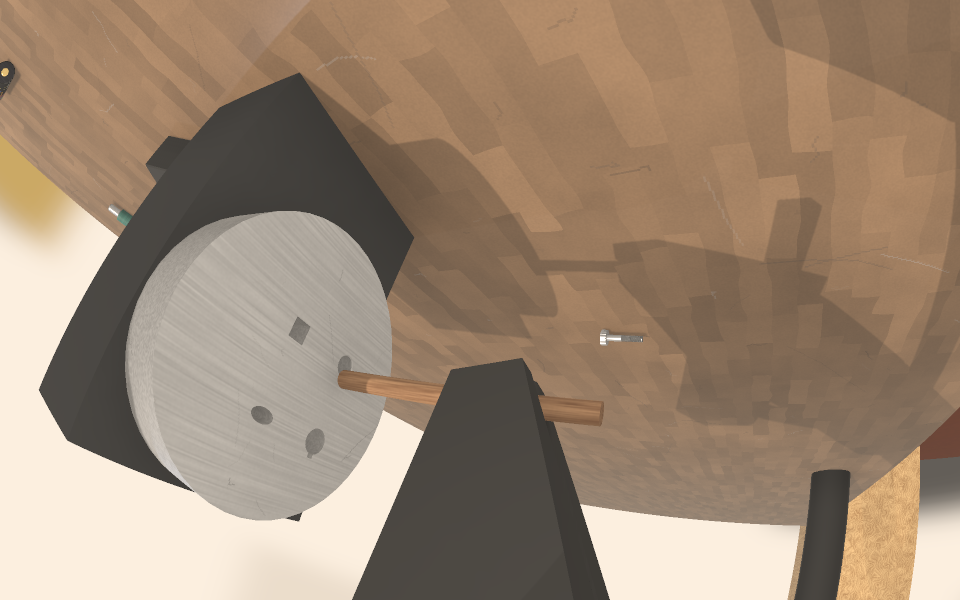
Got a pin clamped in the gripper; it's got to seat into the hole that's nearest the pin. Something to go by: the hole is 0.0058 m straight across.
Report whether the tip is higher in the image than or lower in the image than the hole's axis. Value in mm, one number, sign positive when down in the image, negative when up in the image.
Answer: 4

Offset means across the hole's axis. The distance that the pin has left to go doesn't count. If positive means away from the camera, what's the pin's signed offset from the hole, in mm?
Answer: -1 mm

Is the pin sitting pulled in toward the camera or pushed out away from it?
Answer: Pulled in toward the camera, 1 mm.

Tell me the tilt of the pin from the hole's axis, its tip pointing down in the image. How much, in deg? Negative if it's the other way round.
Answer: 3

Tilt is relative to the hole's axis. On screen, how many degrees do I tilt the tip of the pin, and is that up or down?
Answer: 3°, up

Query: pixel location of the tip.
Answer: (344, 379)

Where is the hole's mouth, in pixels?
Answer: (345, 366)

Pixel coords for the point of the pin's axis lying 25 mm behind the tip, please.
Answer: (419, 391)

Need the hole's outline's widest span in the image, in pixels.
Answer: 20 px

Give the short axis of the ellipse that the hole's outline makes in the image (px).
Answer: 14 px

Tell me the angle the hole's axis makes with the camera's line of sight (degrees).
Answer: 48°

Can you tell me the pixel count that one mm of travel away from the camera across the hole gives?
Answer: 2.4

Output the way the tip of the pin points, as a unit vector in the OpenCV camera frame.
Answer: [-0.90, -0.02, 0.43]

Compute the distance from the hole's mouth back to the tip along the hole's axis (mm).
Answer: 1 mm

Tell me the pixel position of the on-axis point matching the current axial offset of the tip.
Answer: (349, 367)

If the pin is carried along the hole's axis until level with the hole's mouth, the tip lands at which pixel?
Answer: (340, 378)

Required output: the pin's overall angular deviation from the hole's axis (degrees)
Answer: 3°
